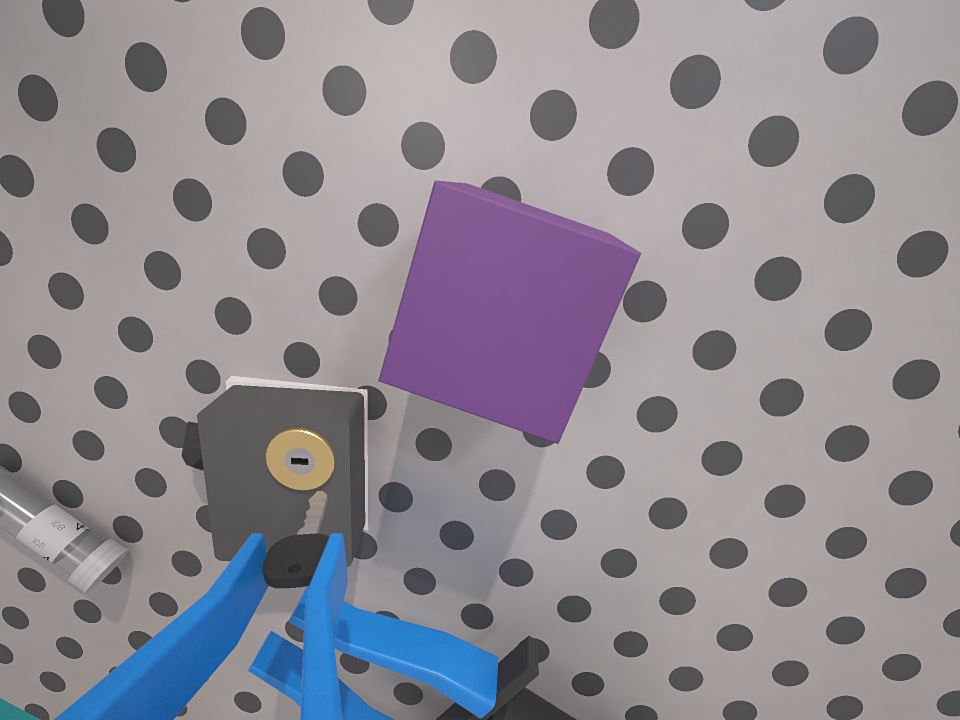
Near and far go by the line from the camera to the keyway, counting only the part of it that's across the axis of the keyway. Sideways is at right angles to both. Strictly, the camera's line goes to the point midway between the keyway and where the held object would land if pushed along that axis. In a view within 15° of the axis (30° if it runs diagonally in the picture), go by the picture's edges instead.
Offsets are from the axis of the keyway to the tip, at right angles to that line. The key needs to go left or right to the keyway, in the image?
Left

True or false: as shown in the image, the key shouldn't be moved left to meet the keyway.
False

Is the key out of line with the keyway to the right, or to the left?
right

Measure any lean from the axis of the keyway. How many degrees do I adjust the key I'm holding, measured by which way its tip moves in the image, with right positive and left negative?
5.8°

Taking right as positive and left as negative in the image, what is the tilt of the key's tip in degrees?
-5.8°
